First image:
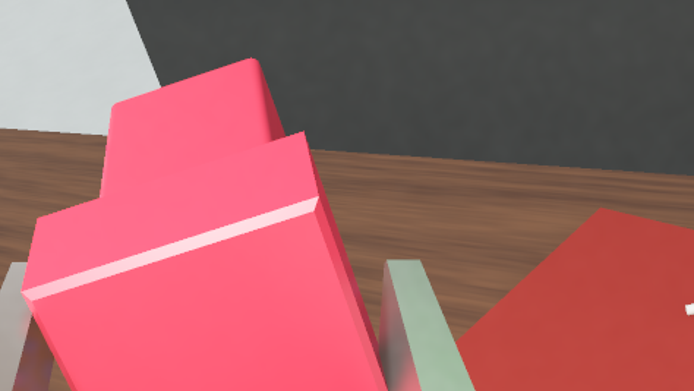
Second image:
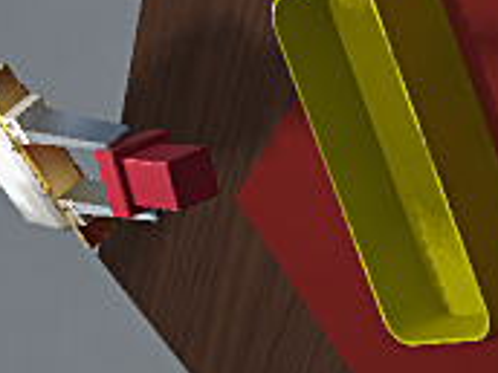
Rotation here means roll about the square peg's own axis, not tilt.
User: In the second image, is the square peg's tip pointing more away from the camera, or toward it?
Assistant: Toward
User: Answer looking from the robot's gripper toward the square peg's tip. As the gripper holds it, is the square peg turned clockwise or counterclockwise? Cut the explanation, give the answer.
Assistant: Counterclockwise
